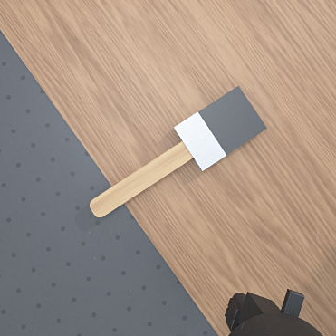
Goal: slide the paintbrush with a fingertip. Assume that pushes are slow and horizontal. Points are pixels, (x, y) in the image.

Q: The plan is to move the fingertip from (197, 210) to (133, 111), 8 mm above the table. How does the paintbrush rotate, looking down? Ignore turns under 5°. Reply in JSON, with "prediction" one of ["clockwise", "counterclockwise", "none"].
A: {"prediction": "clockwise"}
